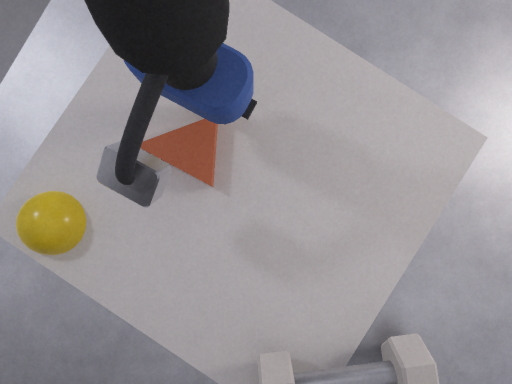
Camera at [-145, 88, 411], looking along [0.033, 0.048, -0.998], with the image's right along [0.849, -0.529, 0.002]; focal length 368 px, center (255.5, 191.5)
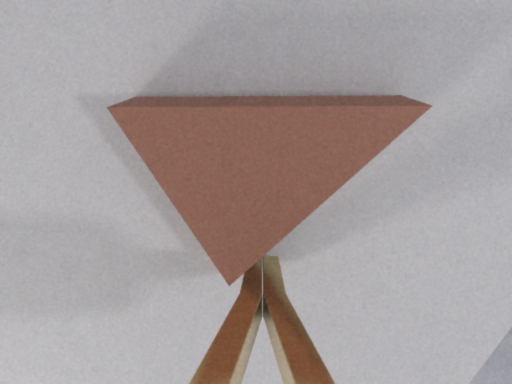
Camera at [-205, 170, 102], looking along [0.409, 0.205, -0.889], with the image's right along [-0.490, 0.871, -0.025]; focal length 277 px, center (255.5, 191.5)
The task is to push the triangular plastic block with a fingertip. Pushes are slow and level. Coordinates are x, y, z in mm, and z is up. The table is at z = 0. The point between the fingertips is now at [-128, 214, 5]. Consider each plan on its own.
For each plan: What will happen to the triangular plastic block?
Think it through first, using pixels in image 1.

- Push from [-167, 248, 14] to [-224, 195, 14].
Center of mass: [188, 149]
Path: [161, 99] to [140, 168]
Looking along the push, its line passes 44 mm right of the center of mass.
Pushing on the right turns it counterclockwise.
Answer: It slides, and turns counterclockwise by about 30° (seen from above).

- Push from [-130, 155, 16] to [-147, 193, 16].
Center of mass: [188, 149]
Path: [234, 153] to [202, 132]
Looking along the push, its line passes 24 mm right of the center of mass.
Pushing on the right turns it counterclockwise.
Answer: It slides, and turns counterclockwise by about 25° (seen from above).

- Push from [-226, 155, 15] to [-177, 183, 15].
Center of mass: [188, 149]
Path: [158, 200] to [183, 154]
Looking along the push, its line passes 2 mm left of the center of mass.
That leaves almost no lever to turn it.
Answer: It slides along with almost no turn.
